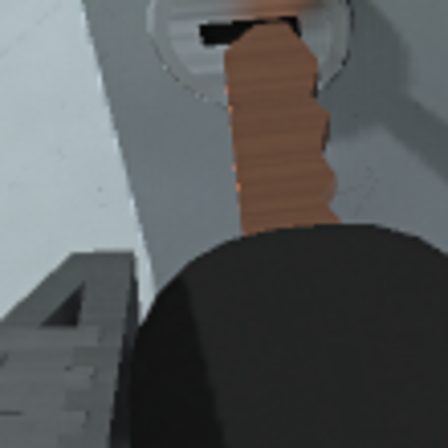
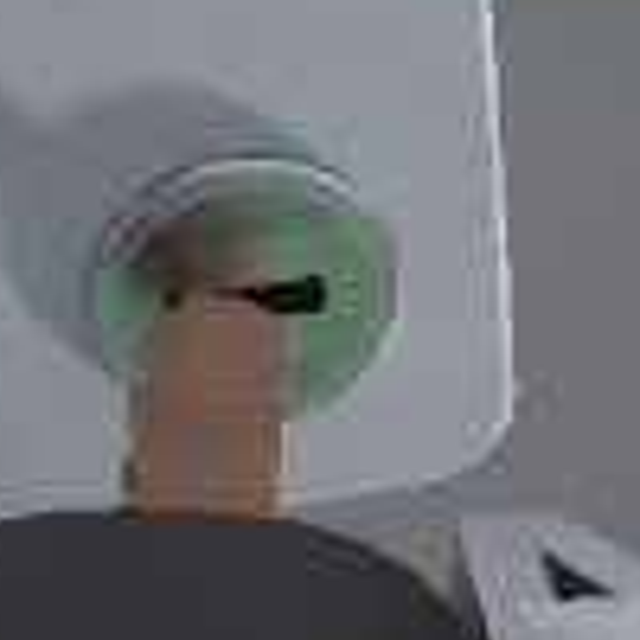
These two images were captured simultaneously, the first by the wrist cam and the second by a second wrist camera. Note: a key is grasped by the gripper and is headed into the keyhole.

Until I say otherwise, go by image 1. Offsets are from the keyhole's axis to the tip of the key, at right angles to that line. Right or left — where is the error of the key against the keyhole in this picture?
Right
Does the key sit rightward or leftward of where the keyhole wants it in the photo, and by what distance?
Rightward, 2 mm
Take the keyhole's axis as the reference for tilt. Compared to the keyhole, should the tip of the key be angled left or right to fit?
Right.
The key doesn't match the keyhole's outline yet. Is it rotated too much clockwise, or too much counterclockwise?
It's rotated too much clockwise.
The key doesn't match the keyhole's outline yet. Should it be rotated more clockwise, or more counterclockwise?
It should be rotated more counterclockwise.
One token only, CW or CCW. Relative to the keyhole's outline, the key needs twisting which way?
CCW
